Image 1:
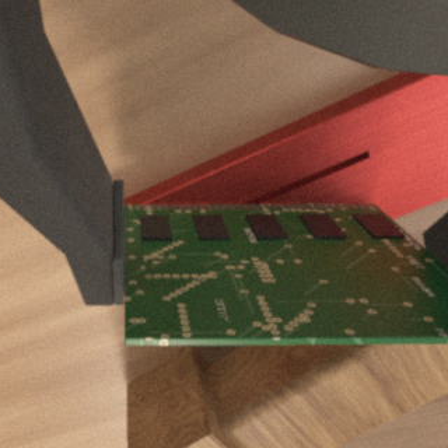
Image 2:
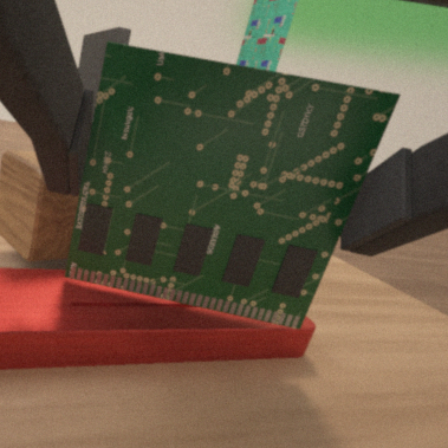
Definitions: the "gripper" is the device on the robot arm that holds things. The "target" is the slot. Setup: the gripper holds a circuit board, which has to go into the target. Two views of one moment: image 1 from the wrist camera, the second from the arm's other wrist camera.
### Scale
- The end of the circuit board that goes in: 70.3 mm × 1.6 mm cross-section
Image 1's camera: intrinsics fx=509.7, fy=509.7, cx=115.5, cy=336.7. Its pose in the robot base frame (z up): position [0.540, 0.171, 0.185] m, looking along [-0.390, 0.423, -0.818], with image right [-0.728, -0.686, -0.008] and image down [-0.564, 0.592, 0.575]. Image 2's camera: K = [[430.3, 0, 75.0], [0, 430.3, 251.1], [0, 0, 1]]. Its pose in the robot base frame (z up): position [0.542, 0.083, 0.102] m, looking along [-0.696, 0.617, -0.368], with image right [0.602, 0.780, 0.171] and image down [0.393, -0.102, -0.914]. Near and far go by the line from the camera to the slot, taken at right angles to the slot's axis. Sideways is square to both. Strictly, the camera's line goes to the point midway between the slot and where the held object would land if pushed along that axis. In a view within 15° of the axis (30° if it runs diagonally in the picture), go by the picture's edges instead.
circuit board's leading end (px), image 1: x=247, y=206
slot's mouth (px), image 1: x=241, y=208
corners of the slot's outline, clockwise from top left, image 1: x=129, y=252, x=365, y=151, x=366, y=159, x=132, y=258
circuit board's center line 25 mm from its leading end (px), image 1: x=269, y=244
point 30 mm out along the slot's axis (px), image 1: x=265, y=254
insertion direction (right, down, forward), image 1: [0.01, -0.58, 0.82]
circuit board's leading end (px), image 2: x=179, y=302
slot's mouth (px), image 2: x=183, y=305
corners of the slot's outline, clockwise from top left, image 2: x=73, y=302, x=272, y=304, x=277, y=307, x=75, y=306
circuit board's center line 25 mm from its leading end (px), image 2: x=203, y=223
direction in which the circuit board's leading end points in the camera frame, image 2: [-0.17, 0.91, 0.37]
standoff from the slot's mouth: 1 mm
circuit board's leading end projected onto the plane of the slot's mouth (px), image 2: x=178, y=305
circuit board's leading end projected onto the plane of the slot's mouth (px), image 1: x=247, y=205
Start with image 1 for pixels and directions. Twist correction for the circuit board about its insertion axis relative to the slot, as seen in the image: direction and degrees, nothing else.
counterclockwise 25°
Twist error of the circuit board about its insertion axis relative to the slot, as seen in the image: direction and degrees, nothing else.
clockwise 25°
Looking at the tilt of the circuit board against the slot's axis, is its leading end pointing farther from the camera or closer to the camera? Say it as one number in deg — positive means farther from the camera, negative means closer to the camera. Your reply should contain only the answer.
0
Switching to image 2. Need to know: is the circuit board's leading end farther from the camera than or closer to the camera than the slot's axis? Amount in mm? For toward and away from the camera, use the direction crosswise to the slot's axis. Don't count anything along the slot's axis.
1 mm closer
